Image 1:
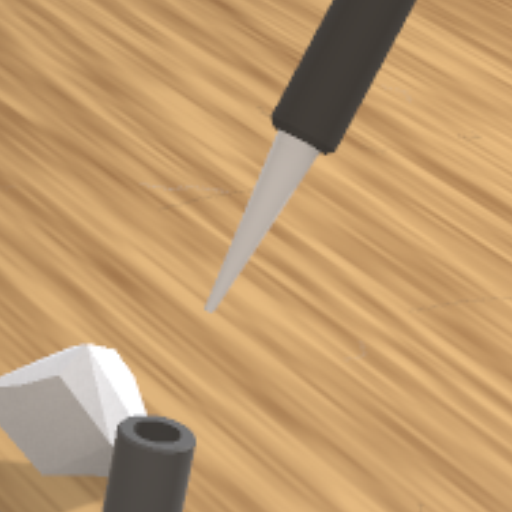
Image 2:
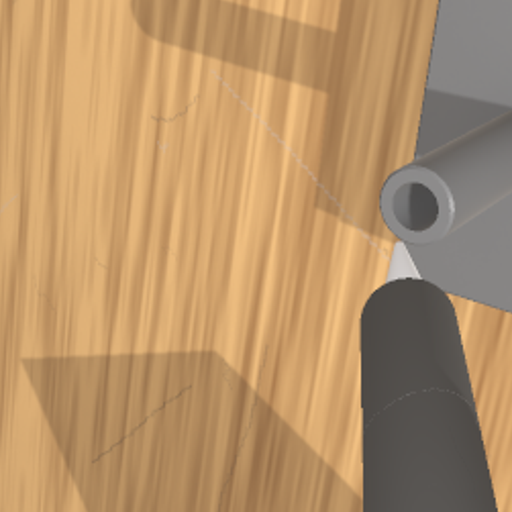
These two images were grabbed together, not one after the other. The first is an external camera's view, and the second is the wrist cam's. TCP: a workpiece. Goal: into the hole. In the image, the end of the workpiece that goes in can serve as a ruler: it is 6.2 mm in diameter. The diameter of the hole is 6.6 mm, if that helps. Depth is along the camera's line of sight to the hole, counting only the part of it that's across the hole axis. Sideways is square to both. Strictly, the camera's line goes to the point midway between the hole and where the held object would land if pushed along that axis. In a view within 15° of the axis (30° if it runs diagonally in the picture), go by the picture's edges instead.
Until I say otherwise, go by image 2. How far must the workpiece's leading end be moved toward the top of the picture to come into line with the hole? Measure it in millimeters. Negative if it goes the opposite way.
3.2
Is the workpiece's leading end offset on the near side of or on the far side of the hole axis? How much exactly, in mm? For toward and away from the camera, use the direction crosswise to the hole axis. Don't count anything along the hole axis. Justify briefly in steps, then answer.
Image 2: tip at (399, 246), hole at (415, 206)
Image 1: tip at (208, 311), hole at (157, 431)
Let g be the gap along the axis, d the offset away from image 2's camera, and s the offset downward in image 2
s ≈ 3.2 mm
In image 2 it looks 3.9 mm out along the axis: 0.48 g + 0.88 d - 0.02 s = 3.9
In image 1 it looks 16.8 mm out along the axis: 0.9 g - 0.43 d - 0.05 s = 16.8
Solving: g = 16.7 mm, d = -4.6 mm
Answer: near side, 4.6 mm
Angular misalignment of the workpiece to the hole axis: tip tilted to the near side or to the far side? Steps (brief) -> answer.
Tip at (399, 246)
50 mm back along its center line: (419, 422)
If it were straight, that would be at (157, 400)
The difference has a component of 173.1 px to the near side
At about 9.3 px/mm, that's 173.1 / 9.3 = 18.6 mm
Its back end leans asin(18.6 / 50) = 22° that way, so its tip points to the far side
Answer: far side
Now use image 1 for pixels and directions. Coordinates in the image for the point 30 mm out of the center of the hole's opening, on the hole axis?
(196, 222)
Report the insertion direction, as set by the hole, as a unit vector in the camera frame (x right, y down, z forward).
[-0.17, 0.89, 0.43]
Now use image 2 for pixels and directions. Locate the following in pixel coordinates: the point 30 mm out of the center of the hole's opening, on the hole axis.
(303, 272)
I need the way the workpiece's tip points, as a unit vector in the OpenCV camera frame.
[0.00, -0.35, 0.94]
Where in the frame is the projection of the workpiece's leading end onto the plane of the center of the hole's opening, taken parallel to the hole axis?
(454, 211)
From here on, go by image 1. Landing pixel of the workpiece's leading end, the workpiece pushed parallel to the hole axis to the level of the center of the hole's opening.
(186, 423)
